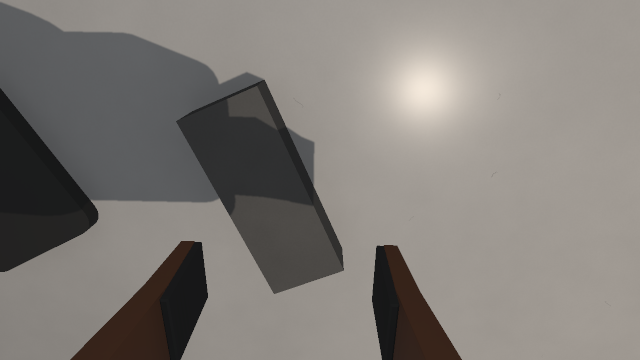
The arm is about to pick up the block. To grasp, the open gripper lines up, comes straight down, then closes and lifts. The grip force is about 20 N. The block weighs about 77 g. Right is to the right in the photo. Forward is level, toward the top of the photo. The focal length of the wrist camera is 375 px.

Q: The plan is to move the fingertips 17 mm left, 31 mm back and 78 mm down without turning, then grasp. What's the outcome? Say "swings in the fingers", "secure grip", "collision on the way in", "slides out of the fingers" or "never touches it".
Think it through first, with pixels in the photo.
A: Open fingertips: (222, 232) and (321, 234)
Their height above the table: 5 mm
Way in: a finger hits the block at (325, 232).
Answer: collision on the way in

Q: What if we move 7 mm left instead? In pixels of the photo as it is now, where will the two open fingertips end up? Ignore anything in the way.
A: (184, 269) and (352, 273)

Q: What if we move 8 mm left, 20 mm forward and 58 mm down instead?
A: (222, 154) and (343, 157)

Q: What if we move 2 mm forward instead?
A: (204, 263) and (374, 266)

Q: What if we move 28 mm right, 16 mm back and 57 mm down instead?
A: (302, 228) and (416, 230)
